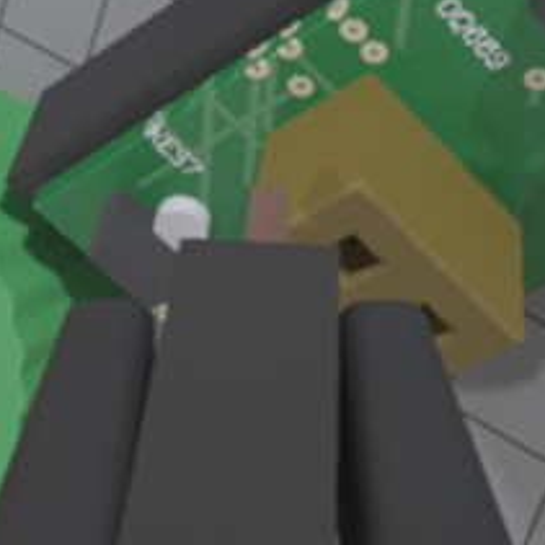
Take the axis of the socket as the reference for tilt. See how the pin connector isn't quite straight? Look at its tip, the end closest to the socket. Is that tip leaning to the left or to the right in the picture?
Left
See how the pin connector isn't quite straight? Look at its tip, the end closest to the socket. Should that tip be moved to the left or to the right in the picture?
Right
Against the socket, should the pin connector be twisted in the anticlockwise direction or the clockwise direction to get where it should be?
anticlockwise
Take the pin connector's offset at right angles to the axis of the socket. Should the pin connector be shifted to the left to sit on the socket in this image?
No
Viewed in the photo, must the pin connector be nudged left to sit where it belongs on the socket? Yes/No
No
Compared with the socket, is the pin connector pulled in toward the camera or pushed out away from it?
Pulled in
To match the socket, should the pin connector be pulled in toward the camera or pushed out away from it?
Pushed out
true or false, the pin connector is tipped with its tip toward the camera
false
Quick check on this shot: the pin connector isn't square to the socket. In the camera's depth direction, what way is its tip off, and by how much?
Away from the camera, 12°
